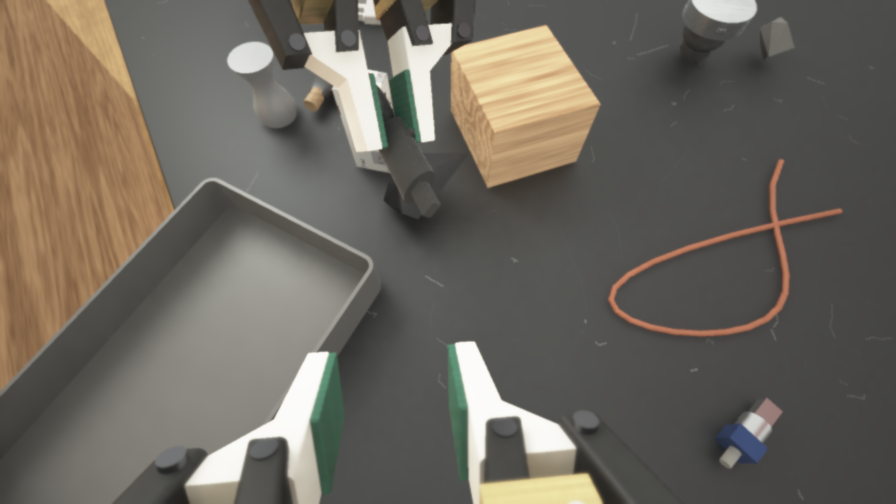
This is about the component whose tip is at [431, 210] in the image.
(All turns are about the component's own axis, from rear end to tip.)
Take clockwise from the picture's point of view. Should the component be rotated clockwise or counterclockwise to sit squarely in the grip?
Counterclockwise

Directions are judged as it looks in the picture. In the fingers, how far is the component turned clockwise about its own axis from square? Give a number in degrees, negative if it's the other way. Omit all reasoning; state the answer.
+32

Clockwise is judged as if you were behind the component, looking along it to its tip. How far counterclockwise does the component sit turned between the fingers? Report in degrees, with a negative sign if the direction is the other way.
+32

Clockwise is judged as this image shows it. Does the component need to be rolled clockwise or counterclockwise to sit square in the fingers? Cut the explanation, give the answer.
Counterclockwise
